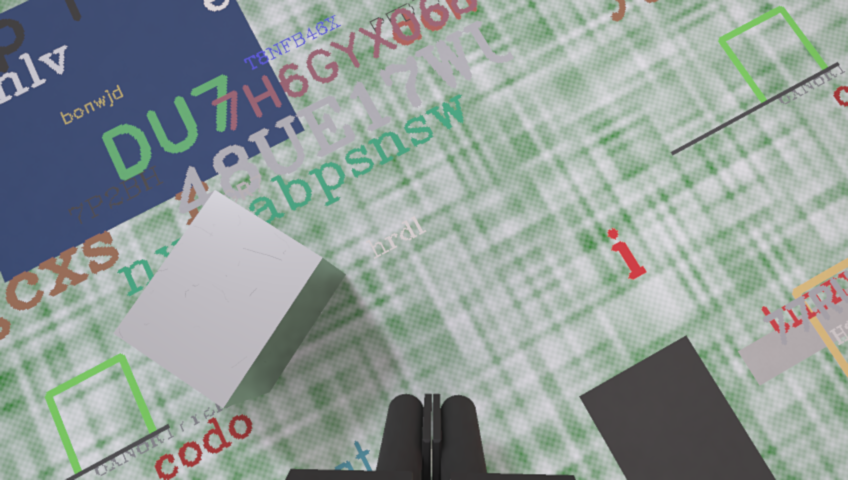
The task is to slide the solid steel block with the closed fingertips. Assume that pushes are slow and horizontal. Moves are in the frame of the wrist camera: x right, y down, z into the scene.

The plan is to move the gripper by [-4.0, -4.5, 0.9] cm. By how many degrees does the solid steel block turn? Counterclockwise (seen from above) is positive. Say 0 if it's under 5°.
33

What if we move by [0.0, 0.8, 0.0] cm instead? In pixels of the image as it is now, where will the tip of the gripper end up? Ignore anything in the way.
[431, 471]

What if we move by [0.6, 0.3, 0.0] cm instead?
[456, 450]
